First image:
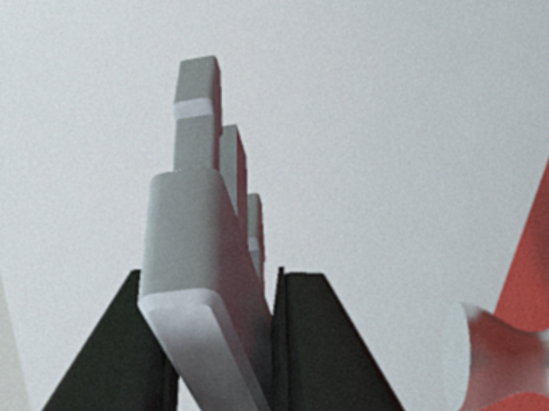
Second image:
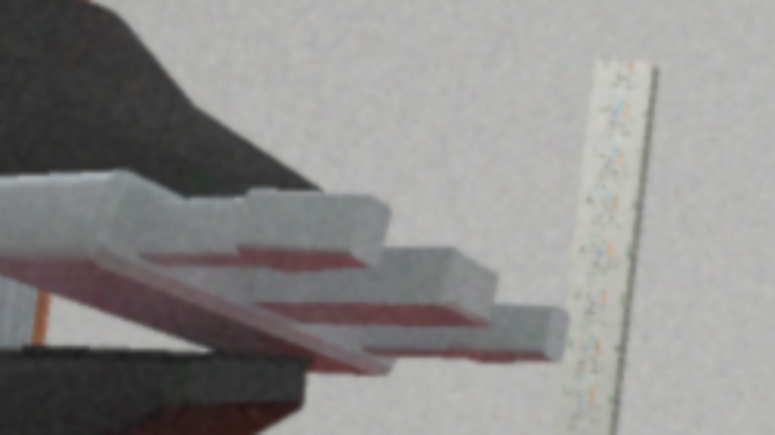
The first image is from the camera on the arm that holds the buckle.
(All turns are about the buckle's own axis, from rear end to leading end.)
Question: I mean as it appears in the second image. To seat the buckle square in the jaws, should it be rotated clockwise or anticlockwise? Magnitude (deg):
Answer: anticlockwise, 13.6°
